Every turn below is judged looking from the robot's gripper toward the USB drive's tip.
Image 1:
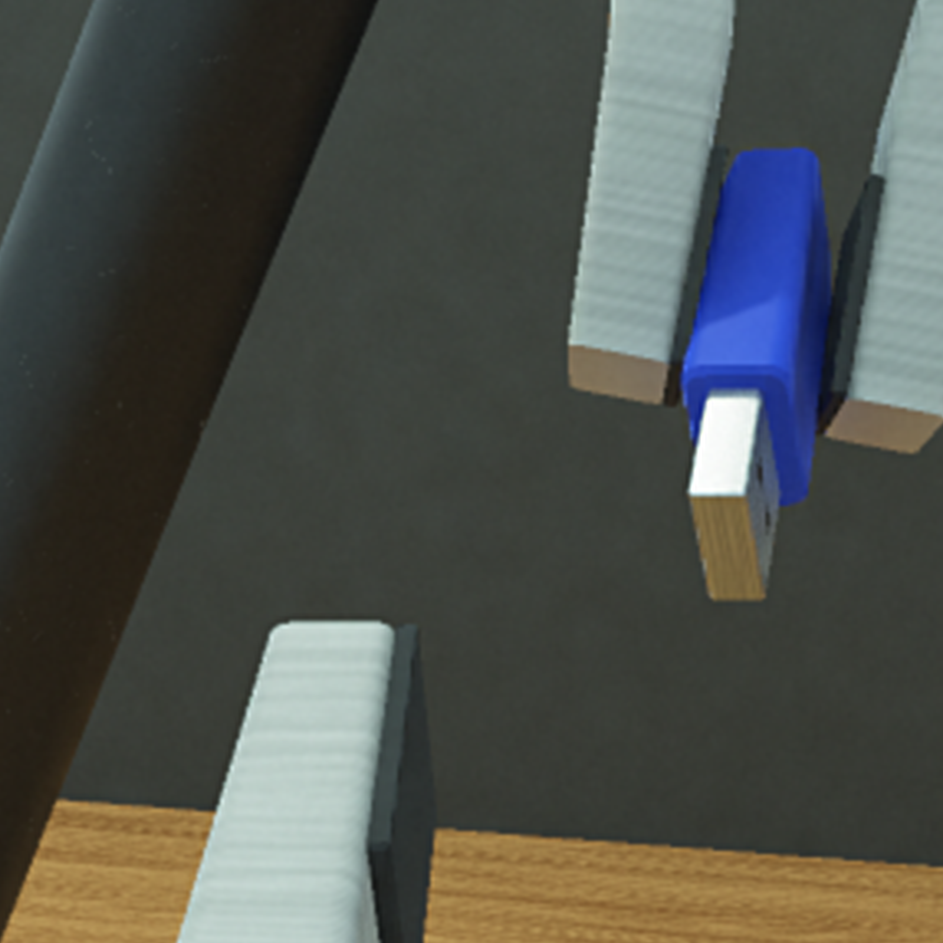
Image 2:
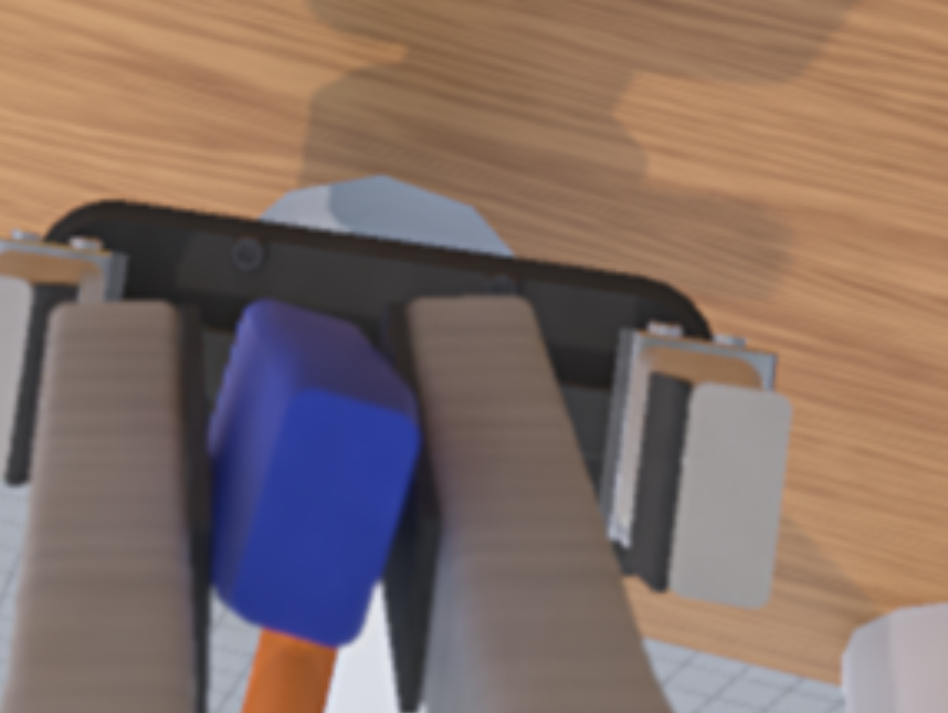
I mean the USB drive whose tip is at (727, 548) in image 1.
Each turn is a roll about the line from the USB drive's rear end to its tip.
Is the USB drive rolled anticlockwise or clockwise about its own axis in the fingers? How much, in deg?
Clockwise, 17°
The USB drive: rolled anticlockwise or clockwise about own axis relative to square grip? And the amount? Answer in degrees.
Clockwise, 17°
